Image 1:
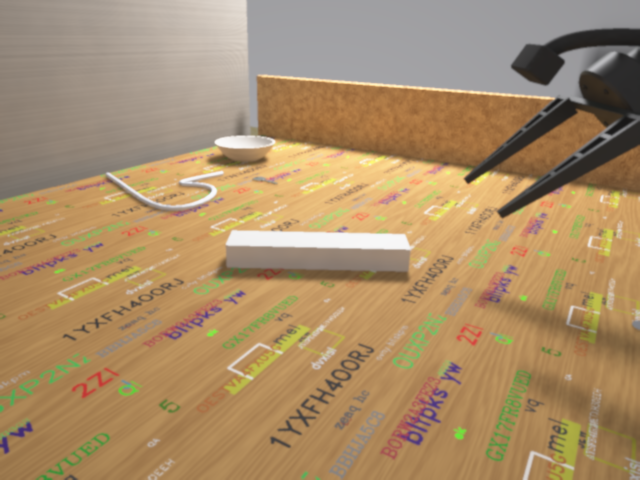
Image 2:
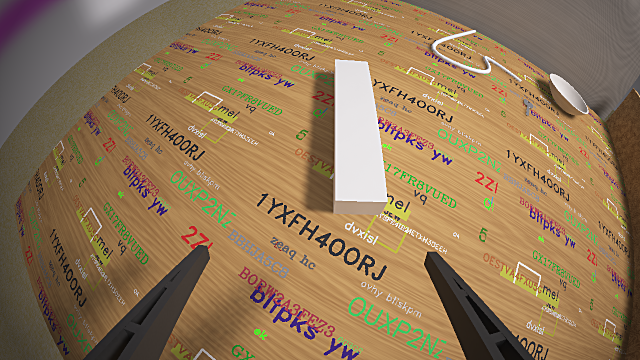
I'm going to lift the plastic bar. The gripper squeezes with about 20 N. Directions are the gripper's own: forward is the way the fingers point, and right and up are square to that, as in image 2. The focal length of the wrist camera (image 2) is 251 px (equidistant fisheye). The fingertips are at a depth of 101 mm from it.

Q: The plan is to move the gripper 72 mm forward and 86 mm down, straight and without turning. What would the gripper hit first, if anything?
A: The table

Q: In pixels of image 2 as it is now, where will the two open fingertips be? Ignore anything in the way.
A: (260, 284) and (372, 287)

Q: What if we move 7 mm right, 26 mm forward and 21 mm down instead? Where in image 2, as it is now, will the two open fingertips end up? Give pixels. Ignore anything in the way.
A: (243, 257) and (412, 260)

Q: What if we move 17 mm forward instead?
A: (221, 233) and (414, 238)

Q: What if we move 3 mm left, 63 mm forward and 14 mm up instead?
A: (239, 176) and (389, 181)

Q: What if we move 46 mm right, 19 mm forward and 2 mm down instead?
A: (312, 238) and (482, 234)

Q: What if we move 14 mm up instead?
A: (202, 224) and (432, 230)

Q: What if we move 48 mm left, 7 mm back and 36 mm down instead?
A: (144, 299) and (315, 326)
